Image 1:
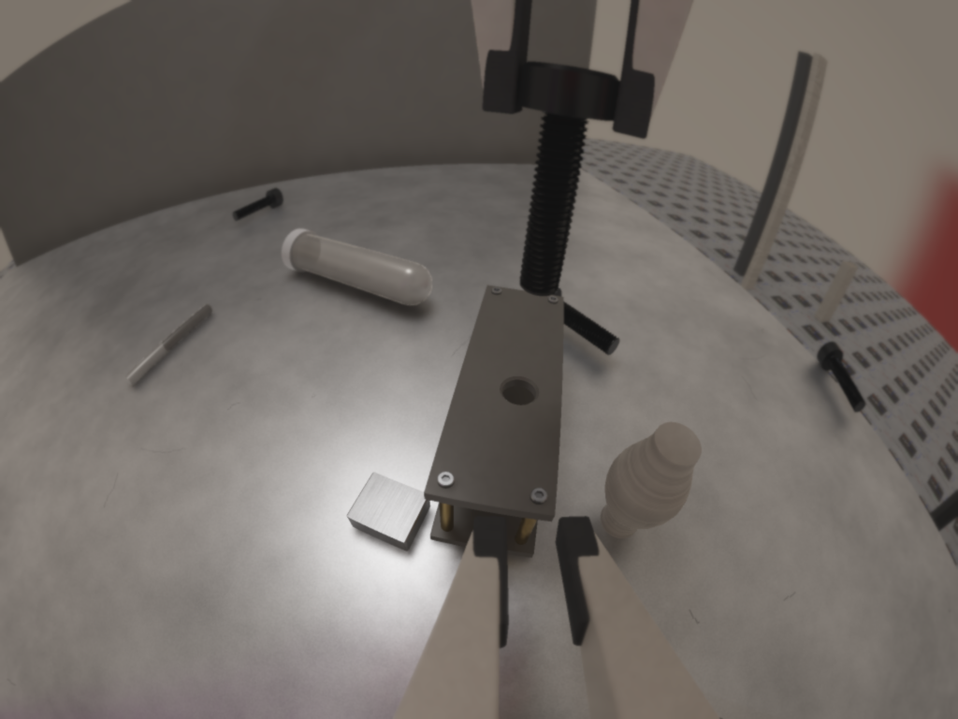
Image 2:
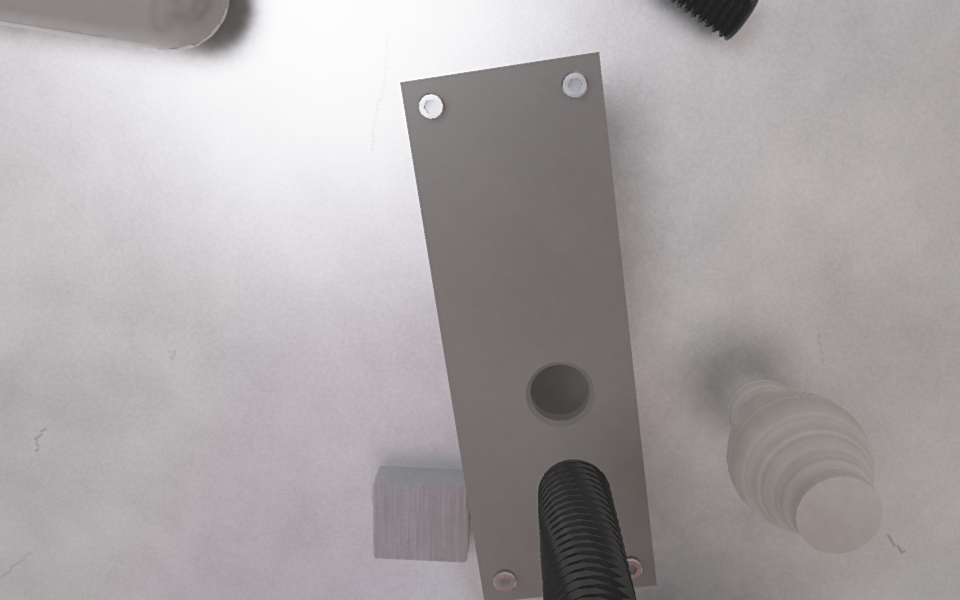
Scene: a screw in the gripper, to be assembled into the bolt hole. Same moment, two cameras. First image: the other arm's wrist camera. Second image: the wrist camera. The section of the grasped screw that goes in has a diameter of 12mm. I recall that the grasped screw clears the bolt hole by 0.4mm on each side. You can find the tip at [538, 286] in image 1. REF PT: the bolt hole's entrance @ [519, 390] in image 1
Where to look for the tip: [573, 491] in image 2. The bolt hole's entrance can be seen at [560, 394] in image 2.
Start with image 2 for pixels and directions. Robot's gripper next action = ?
It's lined up and straight, so slide it straight in.
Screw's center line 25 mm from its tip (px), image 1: [552, 206]
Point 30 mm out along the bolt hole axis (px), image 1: [531, 325]
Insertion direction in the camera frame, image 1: [-0.06, 0.73, 0.68]
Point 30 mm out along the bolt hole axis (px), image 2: [567, 453]
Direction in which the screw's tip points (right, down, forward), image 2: [0.04, -0.24, 0.97]
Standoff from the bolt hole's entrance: 45 mm
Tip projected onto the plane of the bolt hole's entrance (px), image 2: [560, 394]
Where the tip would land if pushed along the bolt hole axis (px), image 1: [519, 390]
